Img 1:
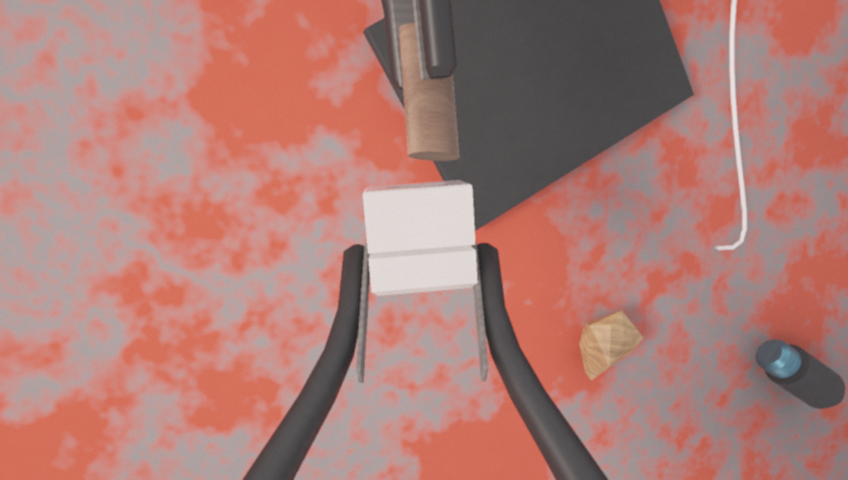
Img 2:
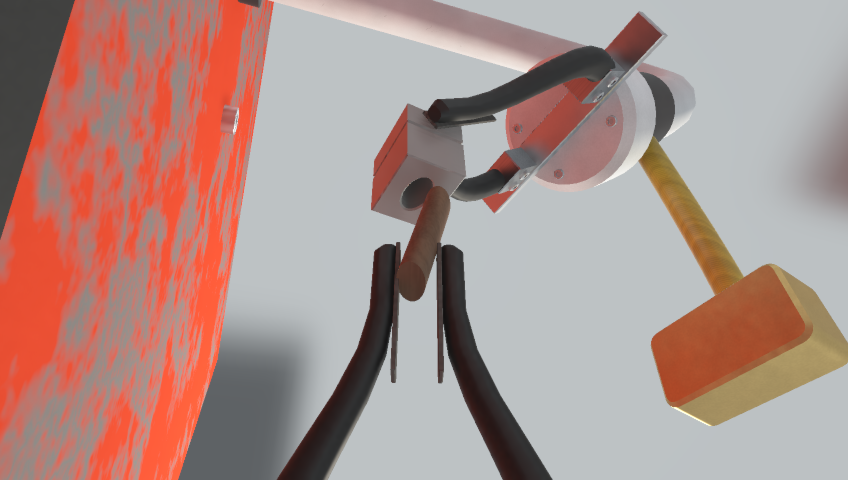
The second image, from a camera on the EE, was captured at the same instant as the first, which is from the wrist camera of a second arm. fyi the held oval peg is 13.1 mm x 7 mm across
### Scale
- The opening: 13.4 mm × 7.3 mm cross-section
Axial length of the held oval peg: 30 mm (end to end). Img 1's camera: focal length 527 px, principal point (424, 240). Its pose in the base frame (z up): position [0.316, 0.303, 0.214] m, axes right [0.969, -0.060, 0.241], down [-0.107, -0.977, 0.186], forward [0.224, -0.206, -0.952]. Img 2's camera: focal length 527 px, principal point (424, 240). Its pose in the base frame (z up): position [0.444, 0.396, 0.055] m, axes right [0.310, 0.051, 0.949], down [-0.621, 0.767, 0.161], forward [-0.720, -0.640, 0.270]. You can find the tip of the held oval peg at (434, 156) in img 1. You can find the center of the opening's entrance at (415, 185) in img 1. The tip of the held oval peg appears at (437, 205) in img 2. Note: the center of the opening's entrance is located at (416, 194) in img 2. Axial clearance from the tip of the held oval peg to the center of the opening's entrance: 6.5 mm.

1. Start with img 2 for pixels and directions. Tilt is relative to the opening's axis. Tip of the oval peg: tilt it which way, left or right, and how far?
14° to the left
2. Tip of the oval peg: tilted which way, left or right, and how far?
14° to the right
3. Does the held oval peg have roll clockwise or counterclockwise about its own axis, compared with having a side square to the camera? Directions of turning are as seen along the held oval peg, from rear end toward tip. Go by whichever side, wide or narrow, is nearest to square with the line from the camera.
Counterclockwise
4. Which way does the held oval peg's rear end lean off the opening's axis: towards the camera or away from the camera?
Towards
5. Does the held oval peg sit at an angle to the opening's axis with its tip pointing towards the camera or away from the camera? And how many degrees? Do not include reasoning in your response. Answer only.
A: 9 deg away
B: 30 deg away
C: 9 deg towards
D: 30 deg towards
A
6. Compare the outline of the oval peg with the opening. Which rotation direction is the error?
Counterclockwise
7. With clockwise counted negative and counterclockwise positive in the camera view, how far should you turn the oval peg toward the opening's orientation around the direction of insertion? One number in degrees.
-27°
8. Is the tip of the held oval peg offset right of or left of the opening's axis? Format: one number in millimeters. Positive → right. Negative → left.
5.7
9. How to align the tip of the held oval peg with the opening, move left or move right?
Left
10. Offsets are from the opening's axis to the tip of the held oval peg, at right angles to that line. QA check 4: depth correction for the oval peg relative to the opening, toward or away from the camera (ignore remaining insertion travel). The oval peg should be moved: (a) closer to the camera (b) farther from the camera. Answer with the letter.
b
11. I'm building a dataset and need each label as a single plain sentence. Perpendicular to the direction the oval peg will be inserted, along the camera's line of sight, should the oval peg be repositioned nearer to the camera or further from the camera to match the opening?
It should be repositioned further from the camera.
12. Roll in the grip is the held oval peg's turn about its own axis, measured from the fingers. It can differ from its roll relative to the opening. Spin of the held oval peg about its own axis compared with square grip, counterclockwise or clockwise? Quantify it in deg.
Clockwise, 1 deg
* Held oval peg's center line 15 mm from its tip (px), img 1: (429, 93)
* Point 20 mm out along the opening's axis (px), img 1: (409, 98)
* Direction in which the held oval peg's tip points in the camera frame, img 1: [0.07, 0.99, -0.12]
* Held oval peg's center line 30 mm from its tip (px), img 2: (410, 282)
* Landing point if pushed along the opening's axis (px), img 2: (437, 188)
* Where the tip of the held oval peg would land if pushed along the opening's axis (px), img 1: (435, 185)
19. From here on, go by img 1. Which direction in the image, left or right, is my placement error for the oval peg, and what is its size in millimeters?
Right, 4.8 mm
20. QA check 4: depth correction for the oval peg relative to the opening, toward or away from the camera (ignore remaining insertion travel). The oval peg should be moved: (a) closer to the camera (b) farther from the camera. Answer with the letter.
b
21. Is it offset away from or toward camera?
Toward
